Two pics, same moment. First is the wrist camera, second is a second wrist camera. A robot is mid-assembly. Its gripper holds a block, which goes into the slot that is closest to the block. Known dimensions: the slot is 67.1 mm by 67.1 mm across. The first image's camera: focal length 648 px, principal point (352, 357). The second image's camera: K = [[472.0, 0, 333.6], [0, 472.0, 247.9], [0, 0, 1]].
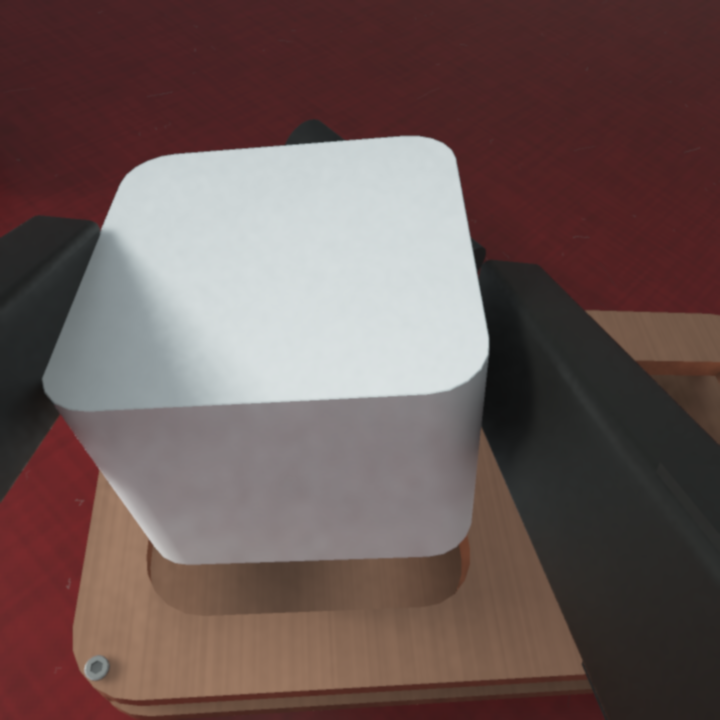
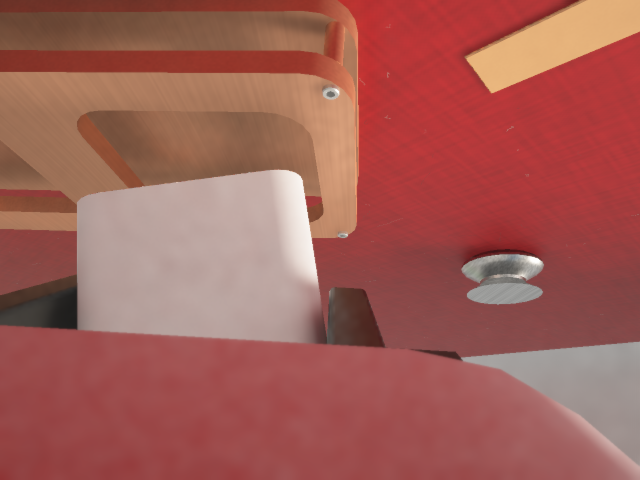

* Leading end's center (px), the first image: (314, 423)
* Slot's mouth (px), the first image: (310, 457)
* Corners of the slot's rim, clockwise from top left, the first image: (171, 337), (432, 342), (480, 604), (139, 618)
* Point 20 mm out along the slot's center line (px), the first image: (317, 412)
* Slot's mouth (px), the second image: (216, 178)
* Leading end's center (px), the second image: (210, 221)
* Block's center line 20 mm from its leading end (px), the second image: (215, 283)
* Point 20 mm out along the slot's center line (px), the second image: (207, 233)
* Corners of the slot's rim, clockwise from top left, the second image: (57, 109), (308, 112), (325, 224), (157, 220)
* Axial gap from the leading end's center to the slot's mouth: 16.0 mm
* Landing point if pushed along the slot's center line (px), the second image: (217, 177)
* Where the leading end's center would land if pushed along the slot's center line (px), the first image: (308, 458)
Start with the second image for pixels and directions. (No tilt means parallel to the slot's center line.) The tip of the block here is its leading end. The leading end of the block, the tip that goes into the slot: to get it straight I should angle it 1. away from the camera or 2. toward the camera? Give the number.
1
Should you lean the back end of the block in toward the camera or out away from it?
toward
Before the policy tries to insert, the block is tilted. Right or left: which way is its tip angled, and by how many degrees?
Left, 13.4 degrees
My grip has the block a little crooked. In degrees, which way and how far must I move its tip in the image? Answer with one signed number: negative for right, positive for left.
-13.4°
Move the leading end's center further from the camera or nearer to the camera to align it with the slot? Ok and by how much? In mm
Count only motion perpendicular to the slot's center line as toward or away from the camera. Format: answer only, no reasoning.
0.4 mm further
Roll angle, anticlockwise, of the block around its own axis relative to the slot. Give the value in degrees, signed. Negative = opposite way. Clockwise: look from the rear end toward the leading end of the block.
-4.5
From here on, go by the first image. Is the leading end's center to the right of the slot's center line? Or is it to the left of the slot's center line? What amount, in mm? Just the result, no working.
0.3 mm left
